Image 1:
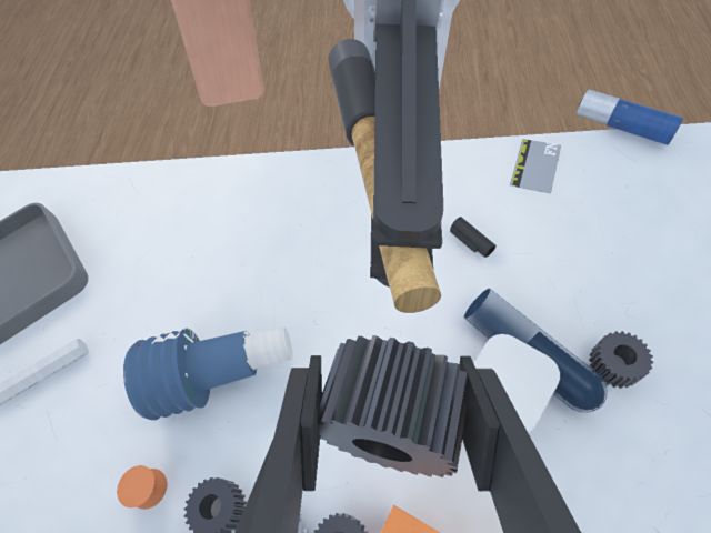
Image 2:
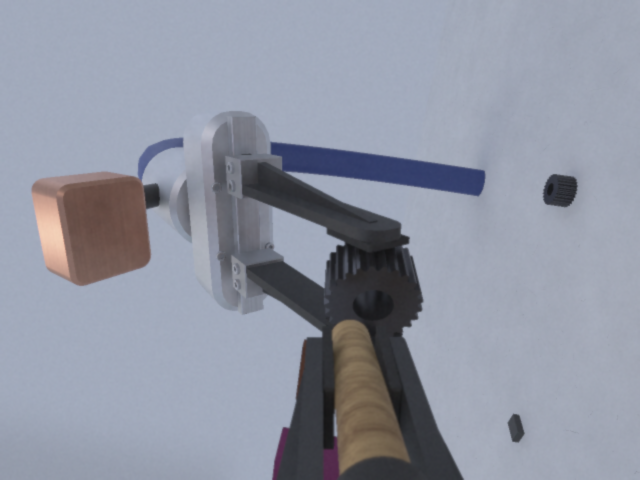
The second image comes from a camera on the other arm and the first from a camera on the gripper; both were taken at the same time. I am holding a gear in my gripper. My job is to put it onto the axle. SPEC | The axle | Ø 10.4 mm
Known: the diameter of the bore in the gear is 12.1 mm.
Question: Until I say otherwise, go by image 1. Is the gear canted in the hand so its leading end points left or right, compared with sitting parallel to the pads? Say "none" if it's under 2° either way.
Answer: Right
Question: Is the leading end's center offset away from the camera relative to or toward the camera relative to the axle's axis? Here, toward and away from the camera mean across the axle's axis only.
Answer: Away
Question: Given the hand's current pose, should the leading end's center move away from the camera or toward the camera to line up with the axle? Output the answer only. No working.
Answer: Toward
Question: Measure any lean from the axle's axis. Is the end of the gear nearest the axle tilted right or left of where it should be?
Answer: right
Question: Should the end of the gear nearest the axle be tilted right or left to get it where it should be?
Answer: left
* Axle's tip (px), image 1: (417, 300)
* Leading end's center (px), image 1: (402, 369)
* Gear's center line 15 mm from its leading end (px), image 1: (384, 440)
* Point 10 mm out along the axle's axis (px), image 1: (429, 342)
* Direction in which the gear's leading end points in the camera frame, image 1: [0.28, -0.80, 0.53]
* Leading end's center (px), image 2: (373, 305)
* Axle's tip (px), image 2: (350, 338)
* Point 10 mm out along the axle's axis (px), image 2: (347, 325)
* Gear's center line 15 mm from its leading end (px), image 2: (370, 273)
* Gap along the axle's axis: 12 mm
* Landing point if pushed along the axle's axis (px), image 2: (378, 318)
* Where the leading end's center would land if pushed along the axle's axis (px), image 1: (390, 321)
